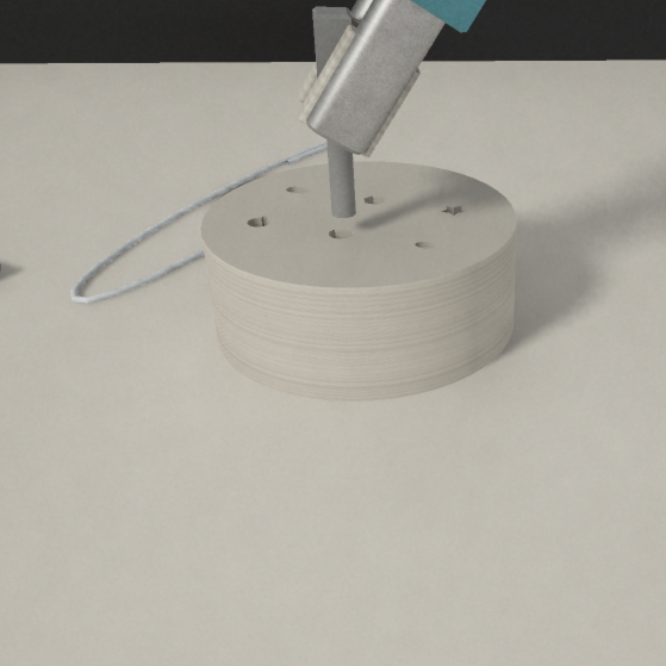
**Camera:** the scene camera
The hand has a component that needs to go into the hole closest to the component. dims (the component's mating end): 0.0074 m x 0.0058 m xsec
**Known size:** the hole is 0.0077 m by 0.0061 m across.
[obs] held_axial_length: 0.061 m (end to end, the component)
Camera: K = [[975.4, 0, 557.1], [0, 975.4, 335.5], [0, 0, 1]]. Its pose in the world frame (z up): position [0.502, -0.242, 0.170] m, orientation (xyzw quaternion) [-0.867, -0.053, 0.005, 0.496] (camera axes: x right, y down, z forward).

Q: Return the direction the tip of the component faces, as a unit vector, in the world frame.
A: [-0.02, 0.02, -1.00]
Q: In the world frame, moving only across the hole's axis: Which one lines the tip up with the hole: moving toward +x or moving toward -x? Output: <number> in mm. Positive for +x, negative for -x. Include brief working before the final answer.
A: Move to the right ≈ -1.3 mm, along [0.95, 0.31, 0.00]
Move away from the viewer ≈ 0.5 mm, along [-0.31, 0.95, 0.00]
x: -1.3 × 0.95 + 0.5 × -0.31 = -1.4 mm
Final answer: -1.4
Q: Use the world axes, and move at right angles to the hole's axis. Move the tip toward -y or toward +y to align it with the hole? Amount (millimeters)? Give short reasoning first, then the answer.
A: Move to the right ≈ -1.3 mm, along [0.95, 0.31, 0.00]
Move away from the viewer ≈ 0.5 mm, along [-0.31, 0.95, 0.00]
y: -1.3 × 0.31 + 0.5 × 0.95 = 0.1 mm
Final answer: +y, 0.1 mm
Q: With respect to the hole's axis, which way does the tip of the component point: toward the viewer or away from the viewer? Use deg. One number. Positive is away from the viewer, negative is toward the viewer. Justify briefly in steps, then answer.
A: If it were straight, the component would be seen about 67° from end-on
It's seen about 65° from end-on
Its upper end leans 67 - 65 = 2° toward the viewer, so its tip points away from the viewer
Final answer: 2
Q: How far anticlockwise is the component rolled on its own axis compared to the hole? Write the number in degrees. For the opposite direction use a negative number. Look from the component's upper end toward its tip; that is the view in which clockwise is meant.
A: 25
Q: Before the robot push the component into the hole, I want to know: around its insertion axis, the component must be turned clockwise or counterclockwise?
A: Clockwise
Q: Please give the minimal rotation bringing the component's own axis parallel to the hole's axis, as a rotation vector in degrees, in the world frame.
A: [-1, -1, 0]
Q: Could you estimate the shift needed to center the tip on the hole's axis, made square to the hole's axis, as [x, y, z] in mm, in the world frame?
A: [-1.4, 0.0, 0.0]
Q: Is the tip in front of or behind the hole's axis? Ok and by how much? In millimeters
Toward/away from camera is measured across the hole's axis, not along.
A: in front, 0.5 mm
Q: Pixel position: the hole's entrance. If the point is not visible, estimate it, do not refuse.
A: (341, 233)
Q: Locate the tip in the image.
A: (343, 213)
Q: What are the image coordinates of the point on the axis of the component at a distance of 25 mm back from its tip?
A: (339, 136)
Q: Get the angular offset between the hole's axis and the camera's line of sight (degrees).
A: 65 degrees
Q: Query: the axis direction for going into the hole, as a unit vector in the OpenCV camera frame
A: [-0.04, 0.86, 0.51]
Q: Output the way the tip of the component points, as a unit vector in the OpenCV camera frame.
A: [-0.06, 0.85, 0.52]
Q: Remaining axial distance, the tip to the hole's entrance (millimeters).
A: 7.1 mm
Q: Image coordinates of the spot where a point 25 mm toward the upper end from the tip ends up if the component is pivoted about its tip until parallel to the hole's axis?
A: (338, 135)
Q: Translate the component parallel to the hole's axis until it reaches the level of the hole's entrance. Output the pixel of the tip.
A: (345, 233)
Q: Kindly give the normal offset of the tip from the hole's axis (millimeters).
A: 1.4 mm
